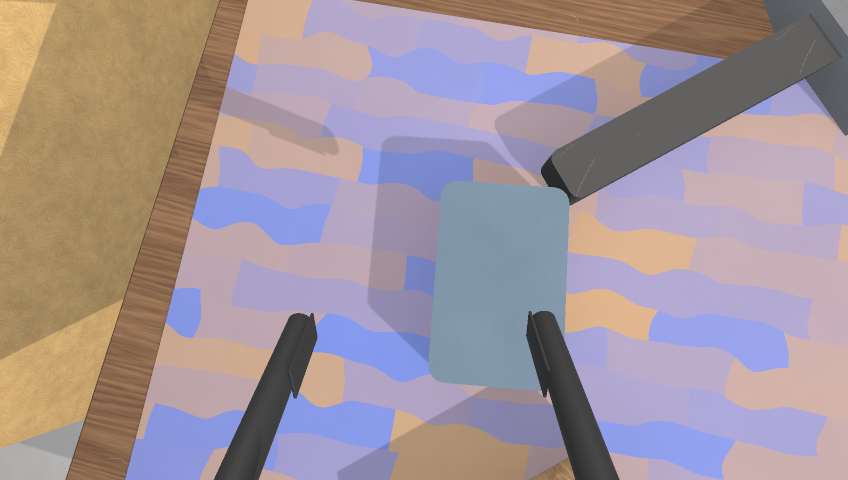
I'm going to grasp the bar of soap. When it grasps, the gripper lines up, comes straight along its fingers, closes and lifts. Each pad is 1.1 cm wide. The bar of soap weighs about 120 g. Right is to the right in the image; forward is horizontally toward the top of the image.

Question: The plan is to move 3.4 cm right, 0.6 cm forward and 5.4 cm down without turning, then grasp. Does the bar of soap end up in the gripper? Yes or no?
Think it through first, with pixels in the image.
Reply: Open fingertips: [419, 304] and [576, 302]
Their height above the table: 2.4 cm
Way in: clear.
The fingers overlap it by 0.8 cm from their tips.
Width at the pads: 6.1 cm
Once gripped, the pads press on it about 5° from head-on.
Weight: about 120 g
Center of mass: [496, 283]
The pads can hold that.
Answer: Yes

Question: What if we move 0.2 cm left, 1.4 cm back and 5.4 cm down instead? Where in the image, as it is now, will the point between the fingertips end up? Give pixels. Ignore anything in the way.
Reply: [421, 346]

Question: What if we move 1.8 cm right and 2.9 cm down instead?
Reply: [467, 319]

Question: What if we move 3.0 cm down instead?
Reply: [423, 319]

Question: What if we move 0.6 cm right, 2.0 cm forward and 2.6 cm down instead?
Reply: [438, 270]

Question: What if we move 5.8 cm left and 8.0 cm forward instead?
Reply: [262, 101]

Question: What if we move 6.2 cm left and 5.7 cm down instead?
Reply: [293, 316]

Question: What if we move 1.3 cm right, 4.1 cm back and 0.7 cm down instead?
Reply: [459, 444]
